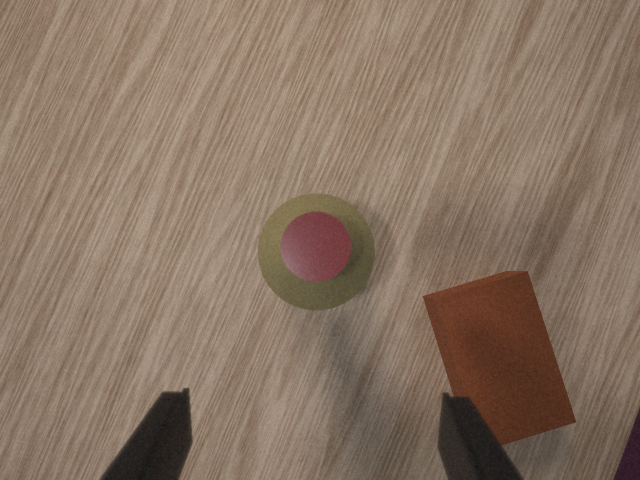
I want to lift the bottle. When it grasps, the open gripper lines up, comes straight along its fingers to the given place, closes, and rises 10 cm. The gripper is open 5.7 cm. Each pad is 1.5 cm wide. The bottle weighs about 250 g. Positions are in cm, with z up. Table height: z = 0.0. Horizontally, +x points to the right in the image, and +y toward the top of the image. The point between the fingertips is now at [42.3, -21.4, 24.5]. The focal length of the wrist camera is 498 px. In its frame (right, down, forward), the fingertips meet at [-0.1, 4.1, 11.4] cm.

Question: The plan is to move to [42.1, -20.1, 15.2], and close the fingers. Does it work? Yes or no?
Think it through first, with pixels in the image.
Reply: Open fingertips: [245, 320] and [381, 322]
Their height above the table: 15.2 cm
Way in: clear.
Between the pads: nothing. They close 1.1 cm to the side of it.
Answer: No

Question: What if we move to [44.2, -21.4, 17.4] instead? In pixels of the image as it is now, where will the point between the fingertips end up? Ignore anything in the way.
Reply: [369, 362]

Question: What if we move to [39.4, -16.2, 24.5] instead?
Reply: [195, 194]
